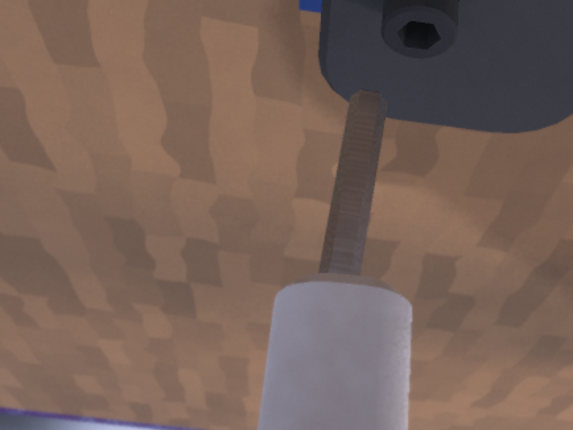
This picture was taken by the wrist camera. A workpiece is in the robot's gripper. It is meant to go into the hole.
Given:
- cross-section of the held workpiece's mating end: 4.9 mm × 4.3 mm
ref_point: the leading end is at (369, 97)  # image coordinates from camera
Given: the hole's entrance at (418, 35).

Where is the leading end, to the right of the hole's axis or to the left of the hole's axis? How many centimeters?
left, 0.55 cm

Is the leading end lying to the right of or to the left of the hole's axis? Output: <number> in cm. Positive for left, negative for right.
0.55

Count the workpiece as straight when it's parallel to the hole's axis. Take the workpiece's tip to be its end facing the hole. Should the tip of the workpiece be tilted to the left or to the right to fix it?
The tip should be tilted to the left.

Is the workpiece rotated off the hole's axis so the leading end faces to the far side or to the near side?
near side

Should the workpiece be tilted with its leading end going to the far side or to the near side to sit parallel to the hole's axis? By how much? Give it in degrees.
far side, 5°

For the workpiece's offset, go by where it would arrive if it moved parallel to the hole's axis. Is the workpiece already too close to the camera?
No

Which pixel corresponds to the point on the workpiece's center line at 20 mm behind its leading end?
(345, 239)

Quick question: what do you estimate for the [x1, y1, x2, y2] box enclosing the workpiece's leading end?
[351, 87, 387, 107]

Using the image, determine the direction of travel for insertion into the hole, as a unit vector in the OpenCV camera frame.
[0.07, -0.89, 0.46]

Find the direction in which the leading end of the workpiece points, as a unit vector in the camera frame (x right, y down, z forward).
[0.14, -0.92, 0.37]

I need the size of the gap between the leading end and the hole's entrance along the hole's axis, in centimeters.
0.38 cm

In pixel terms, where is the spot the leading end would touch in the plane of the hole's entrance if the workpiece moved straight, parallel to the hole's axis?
(371, 74)

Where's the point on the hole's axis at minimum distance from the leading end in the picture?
(417, 60)
